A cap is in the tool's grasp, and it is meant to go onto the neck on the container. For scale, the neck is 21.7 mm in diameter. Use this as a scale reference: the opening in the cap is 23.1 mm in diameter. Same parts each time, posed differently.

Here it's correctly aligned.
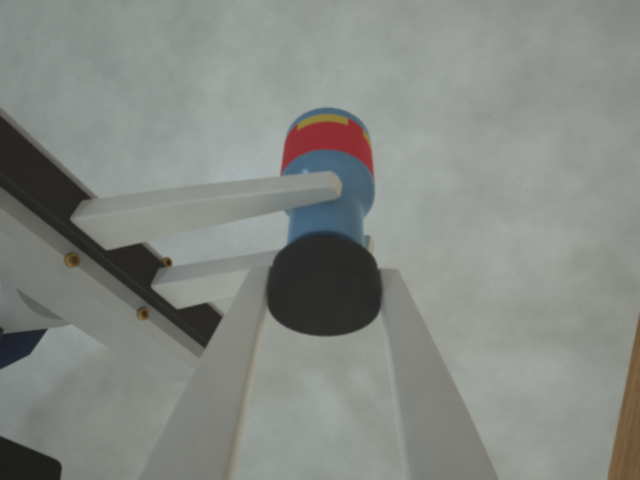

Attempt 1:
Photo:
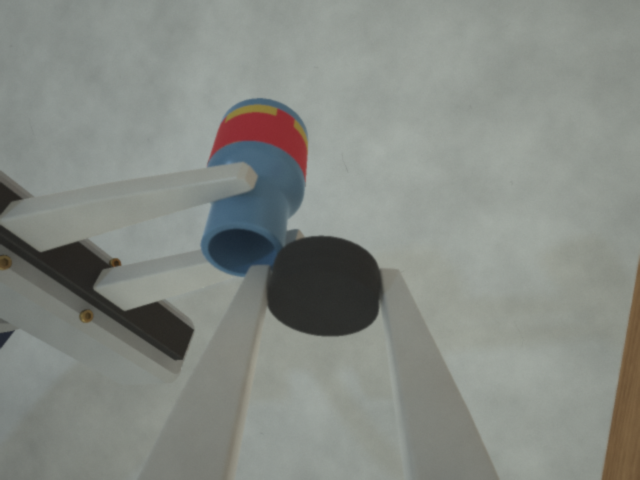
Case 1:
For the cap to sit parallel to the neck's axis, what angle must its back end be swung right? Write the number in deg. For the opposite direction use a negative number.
4

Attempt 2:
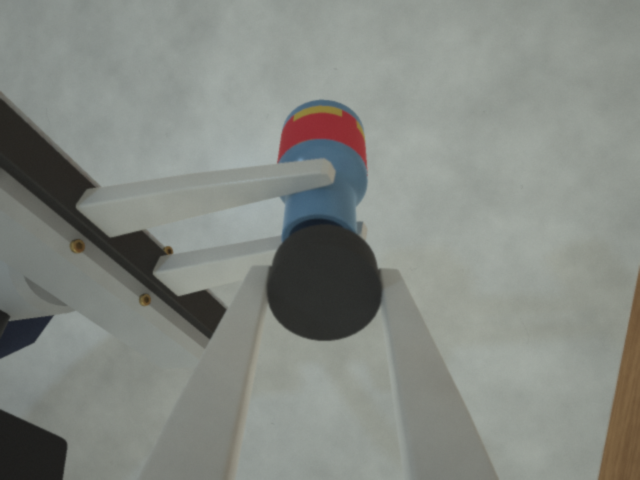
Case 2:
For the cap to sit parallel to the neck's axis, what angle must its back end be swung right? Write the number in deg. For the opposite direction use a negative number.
-1
